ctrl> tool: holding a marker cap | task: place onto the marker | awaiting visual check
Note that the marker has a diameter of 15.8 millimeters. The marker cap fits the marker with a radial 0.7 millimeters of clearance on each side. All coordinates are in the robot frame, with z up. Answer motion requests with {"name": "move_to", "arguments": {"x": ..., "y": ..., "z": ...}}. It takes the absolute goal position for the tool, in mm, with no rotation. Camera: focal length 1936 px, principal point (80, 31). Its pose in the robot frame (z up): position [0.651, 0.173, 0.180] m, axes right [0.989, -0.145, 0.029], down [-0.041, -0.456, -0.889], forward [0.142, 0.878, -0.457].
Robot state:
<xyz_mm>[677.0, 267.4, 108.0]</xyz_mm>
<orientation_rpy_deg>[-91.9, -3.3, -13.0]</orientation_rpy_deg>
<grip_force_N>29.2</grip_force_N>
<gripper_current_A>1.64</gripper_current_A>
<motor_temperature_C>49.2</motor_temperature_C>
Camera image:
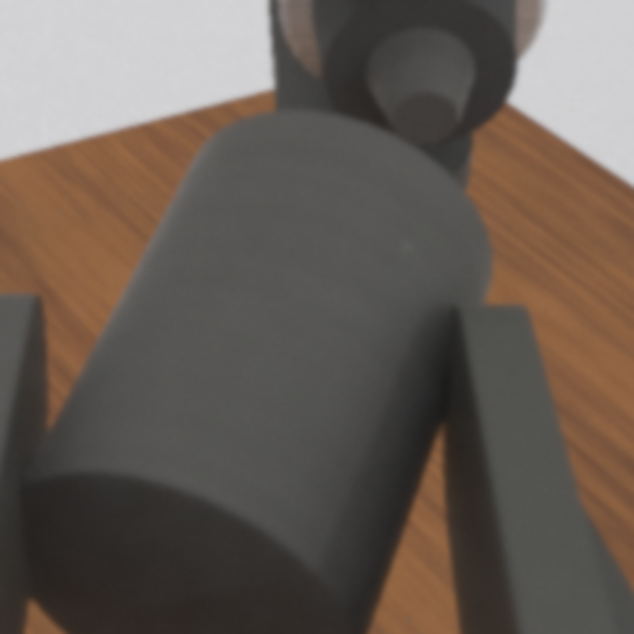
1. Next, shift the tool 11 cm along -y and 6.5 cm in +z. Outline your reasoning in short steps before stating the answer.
Now at [677.0, 267.4, 108.0]
Move by [0.0, -110.0, 65.0]
x: 677.0 + 0.0 = 677.0
y: 267.4 - 110.0 = 157.4
z: 108.0 + 65.0 = 173.0
Answer: {"name": "move_to", "arguments": {"x": 677.0, "y": 157.4, "z": 173.0}}
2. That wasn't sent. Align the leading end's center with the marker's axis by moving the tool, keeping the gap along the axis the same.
{"name": "move_to", "arguments": {"x": 683.8, "y": 266.1, "z": 106.3}}
